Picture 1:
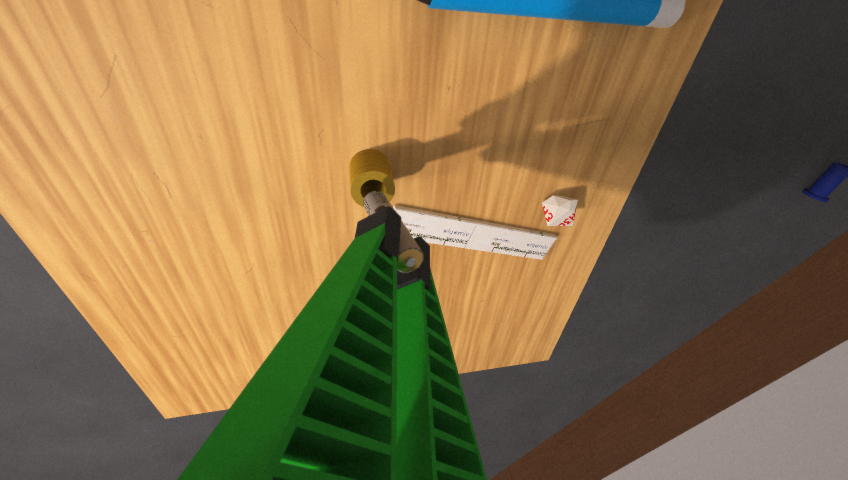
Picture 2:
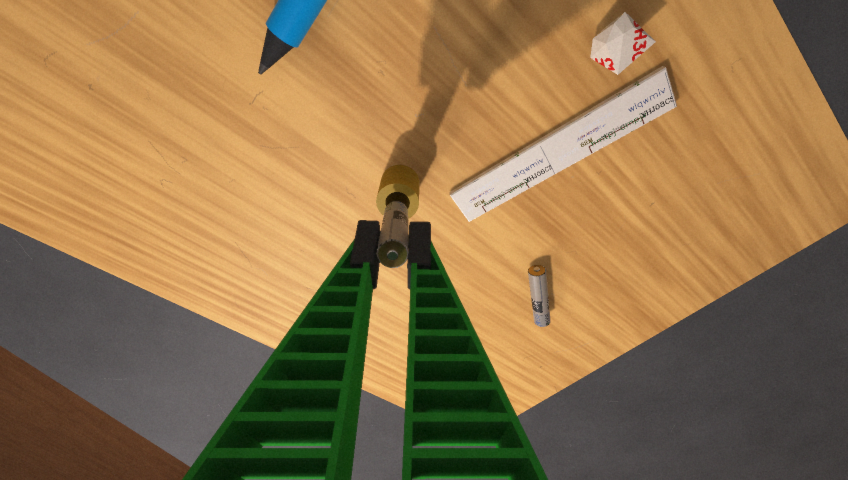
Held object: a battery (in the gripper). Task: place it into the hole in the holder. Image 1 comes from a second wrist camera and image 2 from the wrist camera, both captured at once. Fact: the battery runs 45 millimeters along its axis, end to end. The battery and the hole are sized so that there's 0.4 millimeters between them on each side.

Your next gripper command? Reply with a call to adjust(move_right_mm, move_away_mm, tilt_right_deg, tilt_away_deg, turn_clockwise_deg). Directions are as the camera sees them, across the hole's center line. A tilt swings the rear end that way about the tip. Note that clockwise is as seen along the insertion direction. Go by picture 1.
adjust(-0.1, 0.0, -11, 5, 0)
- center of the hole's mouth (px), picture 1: (373, 190)
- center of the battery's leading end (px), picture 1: (374, 201)
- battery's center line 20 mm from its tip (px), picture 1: (388, 224)
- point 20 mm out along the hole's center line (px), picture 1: (376, 216)
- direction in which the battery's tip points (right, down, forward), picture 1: [-0.39, -0.51, 0.77]
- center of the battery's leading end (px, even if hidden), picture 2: (396, 212)
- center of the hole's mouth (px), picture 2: (397, 202)
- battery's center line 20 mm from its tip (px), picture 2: (394, 228)
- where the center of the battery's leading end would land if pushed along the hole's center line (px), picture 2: (397, 202)
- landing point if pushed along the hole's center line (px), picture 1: (373, 190)
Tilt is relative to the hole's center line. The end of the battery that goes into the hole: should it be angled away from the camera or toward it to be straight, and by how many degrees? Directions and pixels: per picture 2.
Toward the camera, 12.1°
